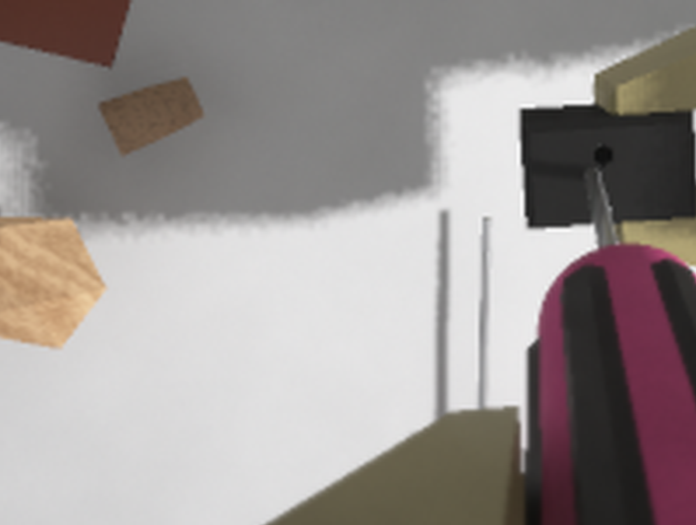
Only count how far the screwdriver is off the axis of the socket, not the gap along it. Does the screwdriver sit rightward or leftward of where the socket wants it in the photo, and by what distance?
Leftward, 2.0 mm

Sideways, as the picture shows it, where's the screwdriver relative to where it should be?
Too far left

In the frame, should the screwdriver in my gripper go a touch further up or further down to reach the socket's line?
up

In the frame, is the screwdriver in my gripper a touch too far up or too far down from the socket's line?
down
